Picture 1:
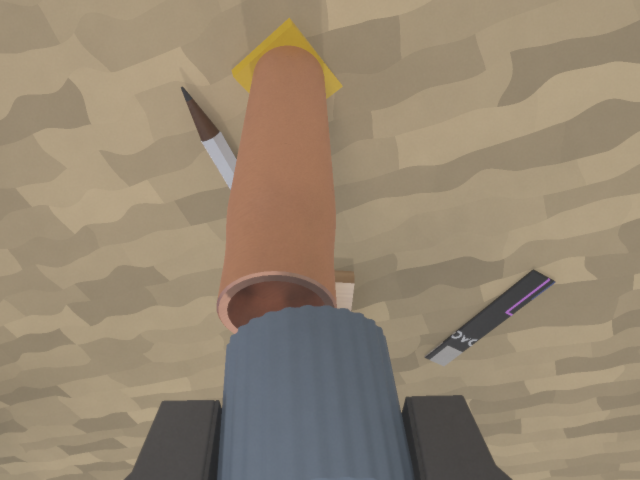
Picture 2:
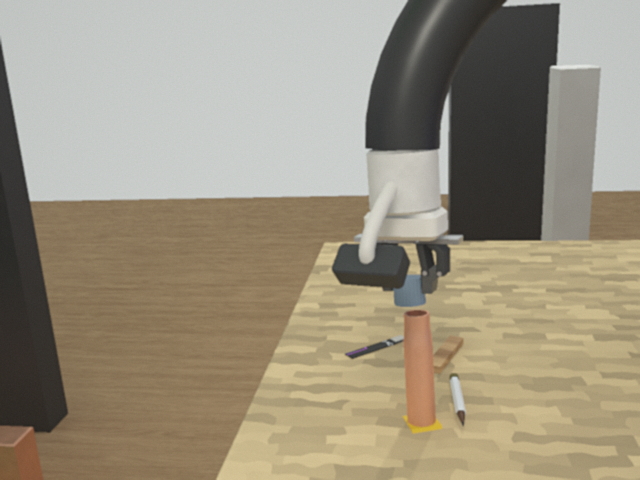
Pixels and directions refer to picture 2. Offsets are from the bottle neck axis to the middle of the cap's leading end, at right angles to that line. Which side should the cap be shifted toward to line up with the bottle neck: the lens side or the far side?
the lens side
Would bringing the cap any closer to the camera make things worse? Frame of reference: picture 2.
No
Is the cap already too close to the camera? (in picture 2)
No
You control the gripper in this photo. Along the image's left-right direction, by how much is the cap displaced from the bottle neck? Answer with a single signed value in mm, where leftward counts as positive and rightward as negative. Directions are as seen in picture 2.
+6 mm
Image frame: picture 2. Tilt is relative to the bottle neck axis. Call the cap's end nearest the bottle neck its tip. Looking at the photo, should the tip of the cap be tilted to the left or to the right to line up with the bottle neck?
To the left.
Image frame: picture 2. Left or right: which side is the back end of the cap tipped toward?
Left
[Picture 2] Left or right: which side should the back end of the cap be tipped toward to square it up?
Right
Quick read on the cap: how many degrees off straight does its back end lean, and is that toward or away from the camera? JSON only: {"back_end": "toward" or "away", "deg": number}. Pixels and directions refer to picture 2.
{"back_end": "away", "deg": 4.4}
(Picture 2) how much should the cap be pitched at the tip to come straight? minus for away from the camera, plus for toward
-4.4°
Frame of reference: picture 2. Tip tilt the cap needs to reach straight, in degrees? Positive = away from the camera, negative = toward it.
+4.4°
